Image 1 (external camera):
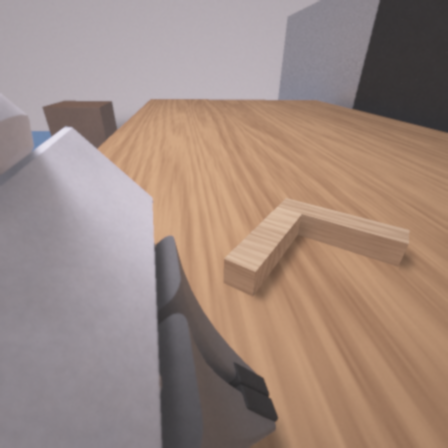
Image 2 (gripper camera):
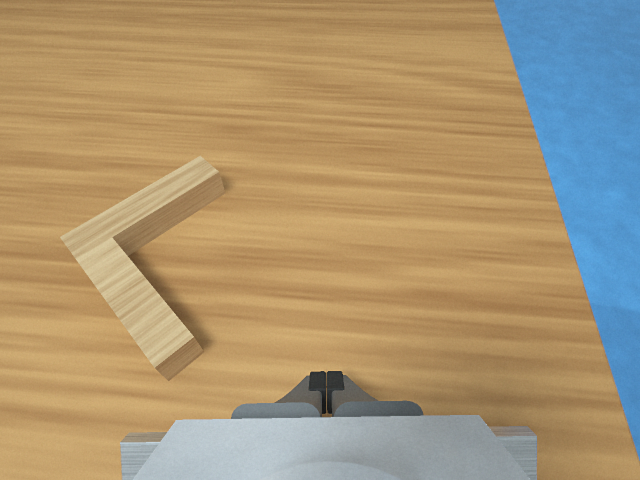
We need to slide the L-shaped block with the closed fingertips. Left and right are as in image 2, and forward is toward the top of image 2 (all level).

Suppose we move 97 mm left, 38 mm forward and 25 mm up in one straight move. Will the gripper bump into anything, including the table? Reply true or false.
false
